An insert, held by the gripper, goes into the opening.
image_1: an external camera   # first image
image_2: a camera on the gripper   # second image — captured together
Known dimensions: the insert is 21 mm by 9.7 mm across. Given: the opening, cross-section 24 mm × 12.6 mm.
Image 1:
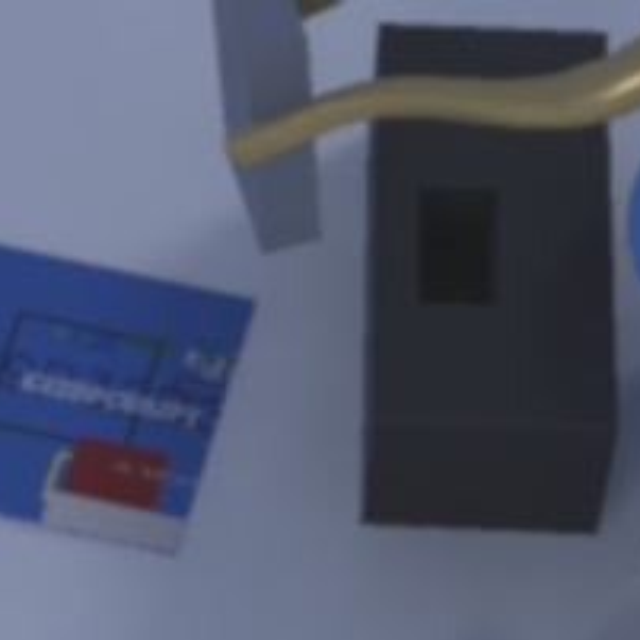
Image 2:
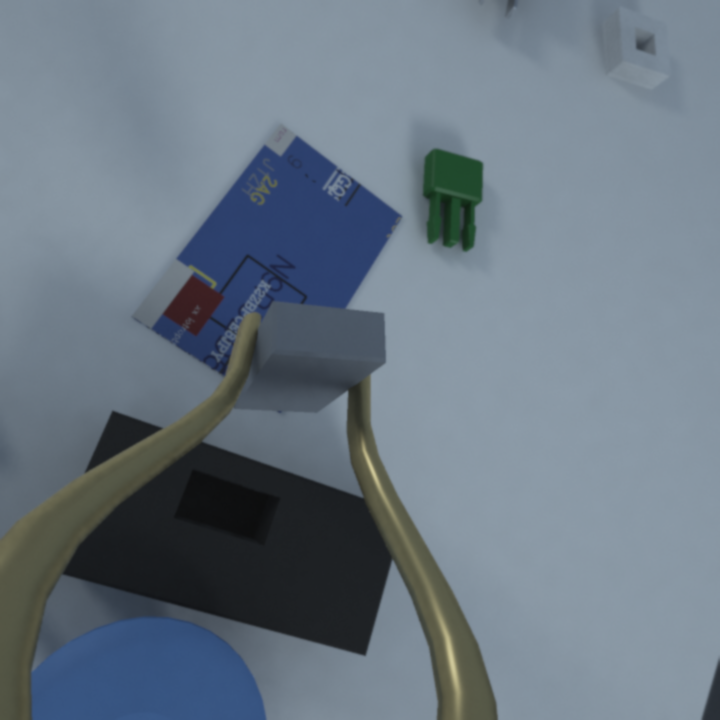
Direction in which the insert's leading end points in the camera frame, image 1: [0.10, 0.48, 0.87]
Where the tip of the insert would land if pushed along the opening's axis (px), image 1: [271, 238]
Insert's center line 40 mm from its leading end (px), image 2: [317, 346]
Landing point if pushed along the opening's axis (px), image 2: [268, 396]
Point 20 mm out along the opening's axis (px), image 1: [468, 163]
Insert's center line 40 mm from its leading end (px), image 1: [260, 35]
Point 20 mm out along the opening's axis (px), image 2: [241, 513]

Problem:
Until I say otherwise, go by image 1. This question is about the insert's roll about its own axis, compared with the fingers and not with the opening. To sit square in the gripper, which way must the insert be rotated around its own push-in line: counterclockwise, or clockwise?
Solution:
It must be rotated clockwise, by 17.0 degrees.

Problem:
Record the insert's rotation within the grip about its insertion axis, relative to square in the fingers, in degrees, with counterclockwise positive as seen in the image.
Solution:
+17.0°

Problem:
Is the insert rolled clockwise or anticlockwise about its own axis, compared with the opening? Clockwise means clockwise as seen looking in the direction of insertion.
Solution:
Anticlockwise

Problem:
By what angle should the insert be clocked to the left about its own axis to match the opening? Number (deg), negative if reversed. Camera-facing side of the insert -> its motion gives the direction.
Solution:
+17.5
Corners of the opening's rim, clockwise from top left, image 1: [419, 186], [496, 189], [497, 305], [418, 302]
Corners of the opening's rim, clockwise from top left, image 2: [192, 468], [280, 497], [264, 546], [173, 518]
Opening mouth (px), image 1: [457, 245]

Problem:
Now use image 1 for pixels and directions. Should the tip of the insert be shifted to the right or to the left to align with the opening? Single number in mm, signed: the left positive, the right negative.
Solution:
-30.1

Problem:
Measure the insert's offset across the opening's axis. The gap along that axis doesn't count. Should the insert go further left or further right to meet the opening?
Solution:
right
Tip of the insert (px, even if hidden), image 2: [276, 392]
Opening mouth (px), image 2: [228, 507]
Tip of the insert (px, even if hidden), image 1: [273, 198]
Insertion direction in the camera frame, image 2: [-0.34, 0.18, 0.92]

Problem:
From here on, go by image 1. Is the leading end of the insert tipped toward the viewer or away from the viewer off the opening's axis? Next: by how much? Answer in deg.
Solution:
Away, 3.4°

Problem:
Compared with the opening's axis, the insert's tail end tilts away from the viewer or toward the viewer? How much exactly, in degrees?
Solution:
Toward, 3.4°

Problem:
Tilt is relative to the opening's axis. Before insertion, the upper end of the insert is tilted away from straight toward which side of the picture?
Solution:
Left

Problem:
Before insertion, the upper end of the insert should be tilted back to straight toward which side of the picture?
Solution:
Right
